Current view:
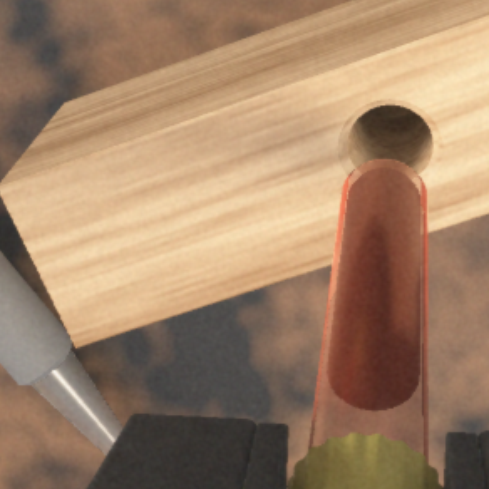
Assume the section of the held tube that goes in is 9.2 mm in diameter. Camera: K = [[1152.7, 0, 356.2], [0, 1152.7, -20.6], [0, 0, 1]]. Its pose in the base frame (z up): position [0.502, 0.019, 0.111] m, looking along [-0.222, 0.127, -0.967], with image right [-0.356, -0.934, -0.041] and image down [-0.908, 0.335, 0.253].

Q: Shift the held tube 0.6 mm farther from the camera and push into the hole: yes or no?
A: No. That move goes the wrong way. Tilt the held tube's back end 6° closer to the camera, pivoting on its tip. Move the held tube 0.6 mm closer to the camera. Then guide it straight in.

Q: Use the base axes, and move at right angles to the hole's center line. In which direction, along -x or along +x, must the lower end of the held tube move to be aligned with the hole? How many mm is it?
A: 0.4 mm +x

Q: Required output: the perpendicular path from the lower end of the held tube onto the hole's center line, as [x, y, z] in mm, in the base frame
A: [0.4, -0.6, 0.0]

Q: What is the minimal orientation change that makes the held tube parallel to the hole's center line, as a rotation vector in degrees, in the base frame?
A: [3, 6, 0]
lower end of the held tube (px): [384, 192]
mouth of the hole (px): [390, 148]
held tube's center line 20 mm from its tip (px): [377, 308]
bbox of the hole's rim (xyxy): [347, 108, 433, 188]
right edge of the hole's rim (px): [433, 150]
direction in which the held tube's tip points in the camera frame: [0.06, -0.36, 0.93]
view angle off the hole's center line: 23°
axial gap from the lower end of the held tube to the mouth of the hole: 10.6 mm
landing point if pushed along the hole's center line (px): [386, 153]
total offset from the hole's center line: 0.7 mm
